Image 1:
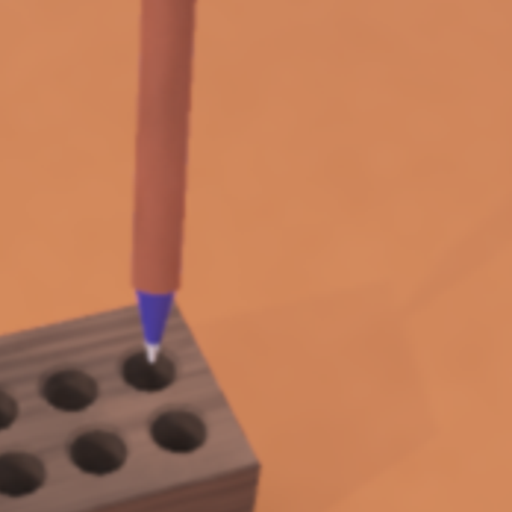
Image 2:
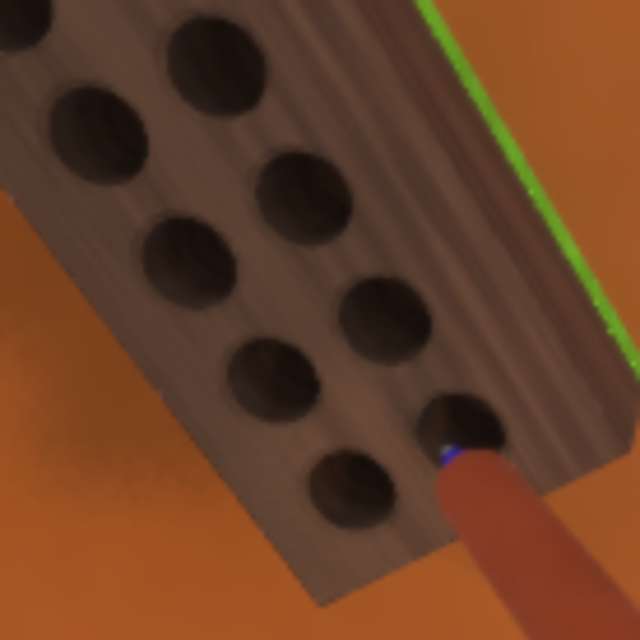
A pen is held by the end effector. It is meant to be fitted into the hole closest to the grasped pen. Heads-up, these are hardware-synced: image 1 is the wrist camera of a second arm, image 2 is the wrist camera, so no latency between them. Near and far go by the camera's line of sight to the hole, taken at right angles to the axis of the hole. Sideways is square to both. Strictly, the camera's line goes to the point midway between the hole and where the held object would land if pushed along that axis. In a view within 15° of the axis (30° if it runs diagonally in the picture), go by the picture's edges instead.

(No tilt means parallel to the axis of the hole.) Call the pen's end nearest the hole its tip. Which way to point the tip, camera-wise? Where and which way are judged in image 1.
Away from the camera.

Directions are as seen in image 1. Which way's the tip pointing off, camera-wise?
Toward the camera.

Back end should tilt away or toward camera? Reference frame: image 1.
toward

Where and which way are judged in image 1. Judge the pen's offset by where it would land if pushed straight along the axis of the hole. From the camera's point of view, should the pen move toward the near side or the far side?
Toward the far side.
